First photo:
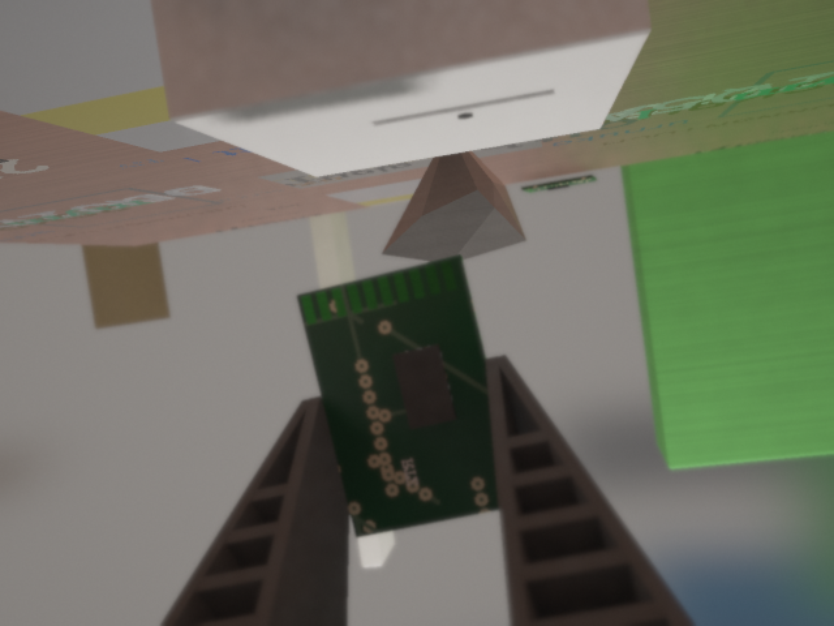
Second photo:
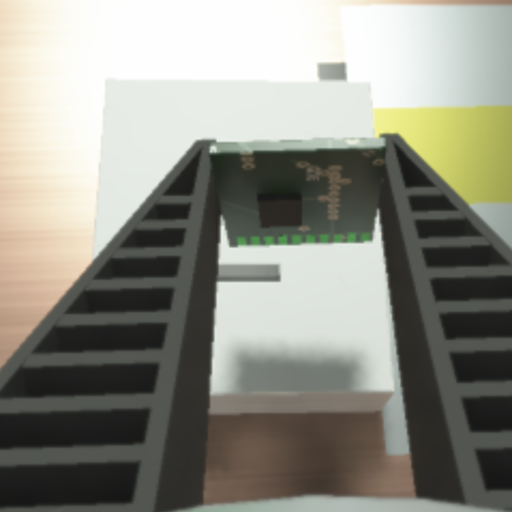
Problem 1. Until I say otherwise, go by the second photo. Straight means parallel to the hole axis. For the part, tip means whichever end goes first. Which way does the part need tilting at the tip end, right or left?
Left

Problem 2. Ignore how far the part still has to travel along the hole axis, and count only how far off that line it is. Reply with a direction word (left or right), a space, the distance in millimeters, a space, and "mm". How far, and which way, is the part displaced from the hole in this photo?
right 13.1 mm
